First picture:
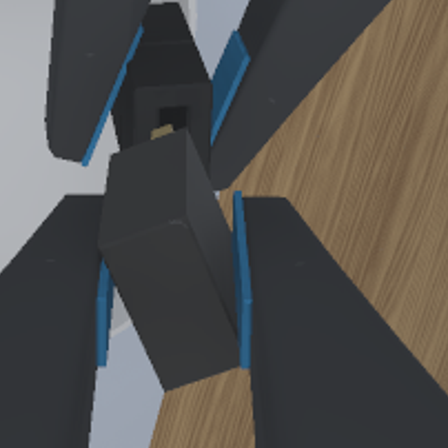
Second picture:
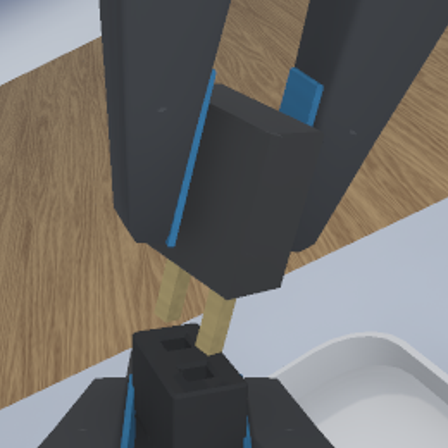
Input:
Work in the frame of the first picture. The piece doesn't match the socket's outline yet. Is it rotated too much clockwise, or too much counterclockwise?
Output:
It's rotated too much counterclockwise.
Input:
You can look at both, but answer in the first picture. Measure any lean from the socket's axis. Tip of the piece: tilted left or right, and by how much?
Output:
Right by 8°
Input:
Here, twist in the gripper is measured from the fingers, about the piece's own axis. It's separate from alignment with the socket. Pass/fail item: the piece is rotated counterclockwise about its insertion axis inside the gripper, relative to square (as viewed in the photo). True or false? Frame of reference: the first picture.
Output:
True
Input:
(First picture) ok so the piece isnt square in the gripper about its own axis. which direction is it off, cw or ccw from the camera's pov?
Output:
ccw
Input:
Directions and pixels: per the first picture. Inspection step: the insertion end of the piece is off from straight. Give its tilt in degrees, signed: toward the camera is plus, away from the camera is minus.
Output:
-10°
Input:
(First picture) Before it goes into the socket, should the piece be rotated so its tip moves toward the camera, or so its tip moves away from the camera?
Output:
It should be rotated so its tip moves toward the camera.
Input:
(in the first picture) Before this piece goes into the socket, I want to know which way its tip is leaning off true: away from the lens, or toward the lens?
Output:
Away from the lens
